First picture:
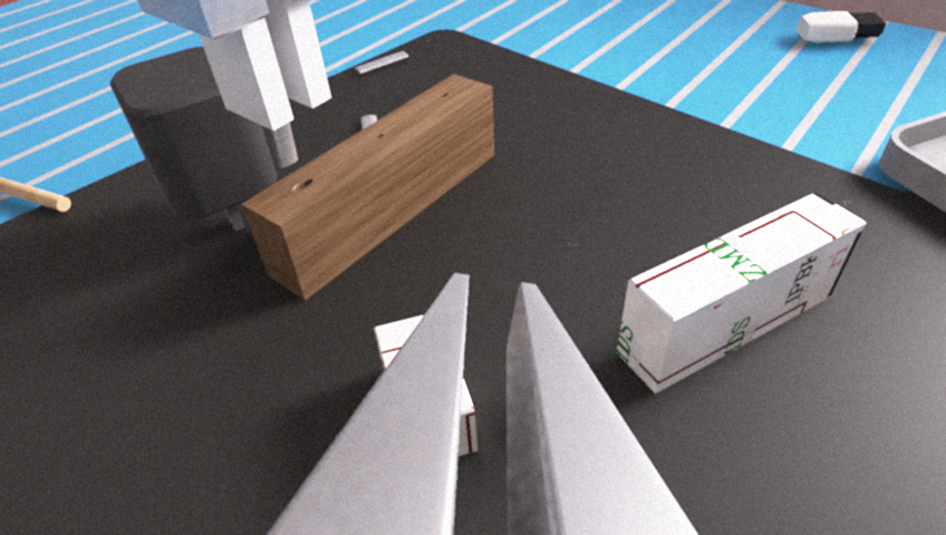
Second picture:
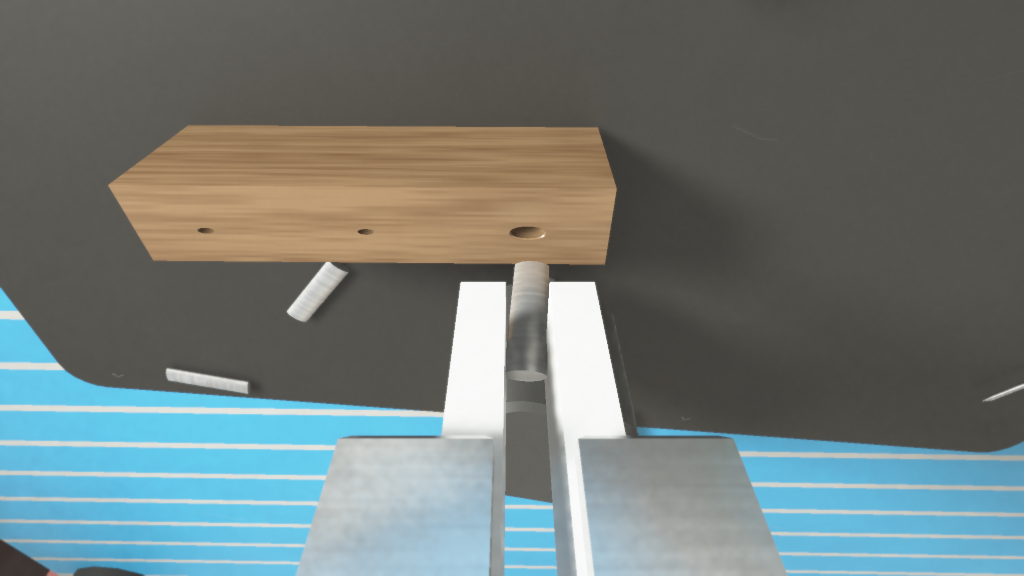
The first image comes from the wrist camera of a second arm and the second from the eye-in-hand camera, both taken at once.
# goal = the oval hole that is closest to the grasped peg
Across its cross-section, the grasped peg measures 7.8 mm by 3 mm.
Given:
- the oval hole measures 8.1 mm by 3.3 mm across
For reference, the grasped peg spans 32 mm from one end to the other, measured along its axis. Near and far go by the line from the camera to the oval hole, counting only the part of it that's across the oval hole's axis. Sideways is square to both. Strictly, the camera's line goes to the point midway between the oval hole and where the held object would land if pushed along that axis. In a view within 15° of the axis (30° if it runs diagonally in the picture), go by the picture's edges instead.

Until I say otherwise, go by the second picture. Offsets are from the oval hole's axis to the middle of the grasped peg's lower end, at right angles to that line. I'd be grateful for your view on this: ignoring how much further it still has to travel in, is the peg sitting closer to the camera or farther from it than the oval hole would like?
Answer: farther

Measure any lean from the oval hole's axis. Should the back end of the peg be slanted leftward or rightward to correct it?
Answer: It should be slanted rightward.

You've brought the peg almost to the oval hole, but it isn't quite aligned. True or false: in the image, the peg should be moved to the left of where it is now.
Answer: True

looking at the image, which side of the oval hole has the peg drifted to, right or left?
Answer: right

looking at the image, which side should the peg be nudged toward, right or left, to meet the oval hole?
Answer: left
